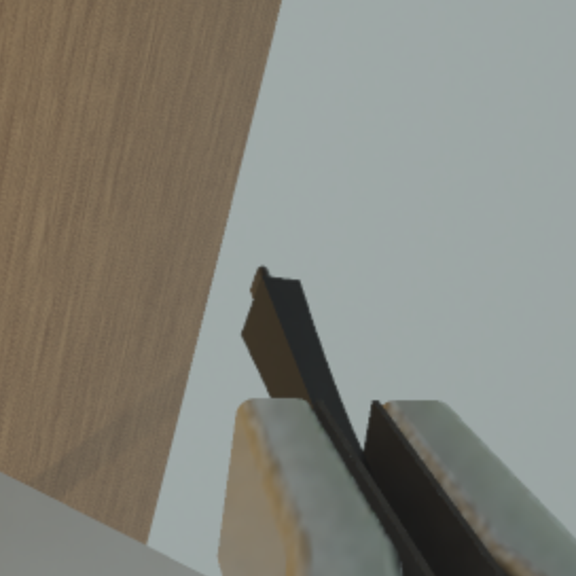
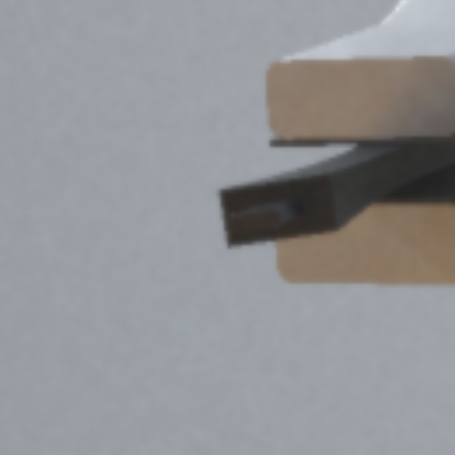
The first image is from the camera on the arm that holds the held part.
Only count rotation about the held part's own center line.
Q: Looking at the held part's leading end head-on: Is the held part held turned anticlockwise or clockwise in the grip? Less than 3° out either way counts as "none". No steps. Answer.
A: Anticlockwise
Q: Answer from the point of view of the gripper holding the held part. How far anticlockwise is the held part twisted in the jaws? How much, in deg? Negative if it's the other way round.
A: -6.1
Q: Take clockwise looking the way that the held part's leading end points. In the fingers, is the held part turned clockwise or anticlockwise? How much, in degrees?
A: Clockwise, 6.1°
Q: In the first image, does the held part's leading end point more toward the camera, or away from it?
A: Away
